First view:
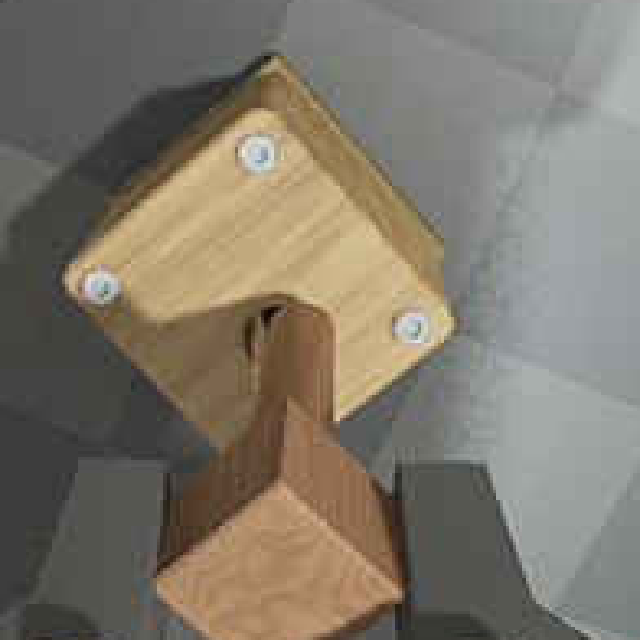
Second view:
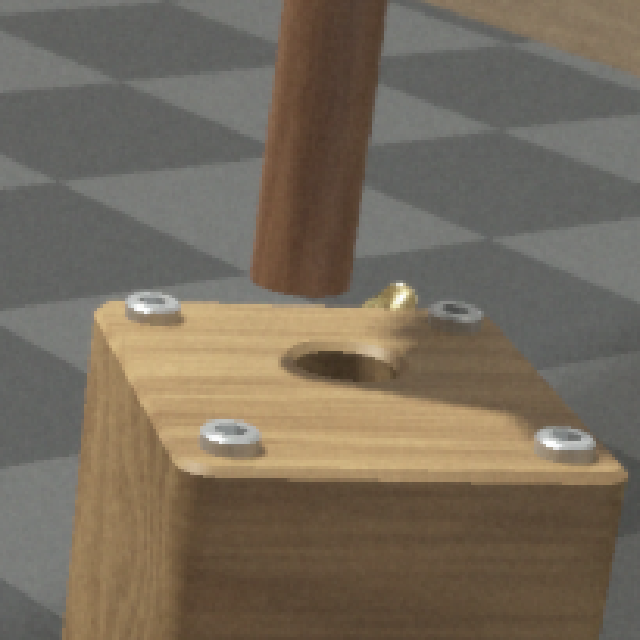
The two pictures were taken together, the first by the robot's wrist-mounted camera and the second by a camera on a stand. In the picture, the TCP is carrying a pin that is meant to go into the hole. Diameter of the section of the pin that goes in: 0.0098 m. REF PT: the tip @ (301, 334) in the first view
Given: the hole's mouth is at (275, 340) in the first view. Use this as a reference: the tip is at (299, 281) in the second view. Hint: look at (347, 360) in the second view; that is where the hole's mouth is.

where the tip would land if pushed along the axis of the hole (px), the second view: (289, 360)
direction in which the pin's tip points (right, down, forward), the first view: [0.05, -0.20, 0.98]

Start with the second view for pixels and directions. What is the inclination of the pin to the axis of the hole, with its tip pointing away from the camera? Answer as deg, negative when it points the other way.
0
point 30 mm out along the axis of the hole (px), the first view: (263, 424)
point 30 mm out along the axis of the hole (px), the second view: (387, 64)
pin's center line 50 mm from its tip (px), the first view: (285, 504)

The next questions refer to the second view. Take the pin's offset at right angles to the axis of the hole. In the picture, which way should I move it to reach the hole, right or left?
right

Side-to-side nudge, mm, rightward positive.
5.6 mm
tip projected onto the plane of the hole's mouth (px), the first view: (303, 314)

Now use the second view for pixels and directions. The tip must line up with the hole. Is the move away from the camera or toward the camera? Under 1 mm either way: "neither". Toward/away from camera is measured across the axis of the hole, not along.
away

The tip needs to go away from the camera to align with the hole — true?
yes

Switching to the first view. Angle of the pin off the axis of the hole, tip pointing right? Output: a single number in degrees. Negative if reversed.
0
